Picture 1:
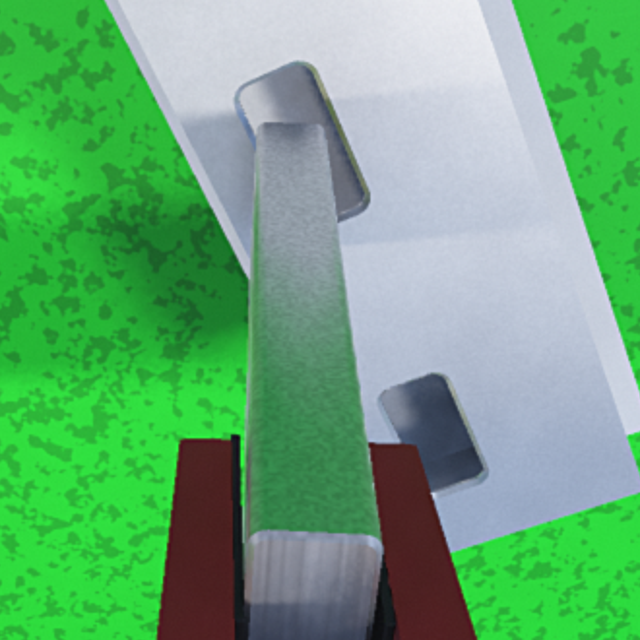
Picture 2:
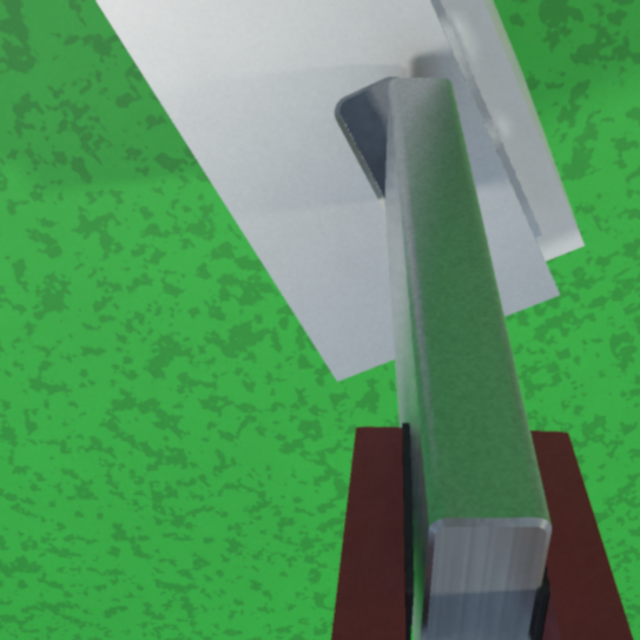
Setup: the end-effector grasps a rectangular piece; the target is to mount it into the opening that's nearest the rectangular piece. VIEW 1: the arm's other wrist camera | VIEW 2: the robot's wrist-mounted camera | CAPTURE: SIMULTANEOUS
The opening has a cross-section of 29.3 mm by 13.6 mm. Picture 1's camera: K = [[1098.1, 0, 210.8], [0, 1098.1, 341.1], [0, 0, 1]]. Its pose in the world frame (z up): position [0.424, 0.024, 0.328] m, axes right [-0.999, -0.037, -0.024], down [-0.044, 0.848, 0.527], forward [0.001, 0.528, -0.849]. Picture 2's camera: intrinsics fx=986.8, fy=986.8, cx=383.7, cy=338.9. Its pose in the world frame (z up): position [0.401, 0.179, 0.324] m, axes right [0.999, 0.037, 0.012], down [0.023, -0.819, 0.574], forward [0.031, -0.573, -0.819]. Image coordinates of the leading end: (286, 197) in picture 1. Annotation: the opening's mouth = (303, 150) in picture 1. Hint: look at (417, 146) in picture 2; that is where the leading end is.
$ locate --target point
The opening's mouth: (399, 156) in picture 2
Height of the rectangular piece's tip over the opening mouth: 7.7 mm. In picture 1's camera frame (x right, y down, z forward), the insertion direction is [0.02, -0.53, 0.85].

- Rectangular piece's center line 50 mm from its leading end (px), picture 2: (437, 298)

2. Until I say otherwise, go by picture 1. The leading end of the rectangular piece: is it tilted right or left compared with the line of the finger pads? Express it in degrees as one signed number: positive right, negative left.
2.2
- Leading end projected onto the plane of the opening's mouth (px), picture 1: (284, 179)

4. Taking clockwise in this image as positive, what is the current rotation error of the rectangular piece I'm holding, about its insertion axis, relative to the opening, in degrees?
+26.9°

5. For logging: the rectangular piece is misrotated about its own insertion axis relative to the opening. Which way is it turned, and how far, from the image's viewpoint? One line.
clockwise 26.9 degrees
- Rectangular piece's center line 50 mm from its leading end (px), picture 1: (292, 341)
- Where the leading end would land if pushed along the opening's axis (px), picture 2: (415, 130)
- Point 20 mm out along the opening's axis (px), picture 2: (402, 204)

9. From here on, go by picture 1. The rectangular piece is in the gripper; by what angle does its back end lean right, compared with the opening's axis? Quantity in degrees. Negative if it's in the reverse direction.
-0.9
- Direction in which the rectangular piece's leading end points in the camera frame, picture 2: [-0.03, -0.60, 0.80]
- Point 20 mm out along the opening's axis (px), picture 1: (309, 197)

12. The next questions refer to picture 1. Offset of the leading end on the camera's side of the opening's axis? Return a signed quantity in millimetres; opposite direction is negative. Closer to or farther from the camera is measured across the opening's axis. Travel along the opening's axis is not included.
-5.0

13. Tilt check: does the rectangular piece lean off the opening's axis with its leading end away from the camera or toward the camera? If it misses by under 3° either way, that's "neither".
neither

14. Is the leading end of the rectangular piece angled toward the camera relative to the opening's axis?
No

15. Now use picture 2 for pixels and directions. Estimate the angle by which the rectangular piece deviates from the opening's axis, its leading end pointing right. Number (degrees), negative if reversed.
-1.0

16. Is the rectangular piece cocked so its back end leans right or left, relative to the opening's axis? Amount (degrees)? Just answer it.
Right, 1.0°
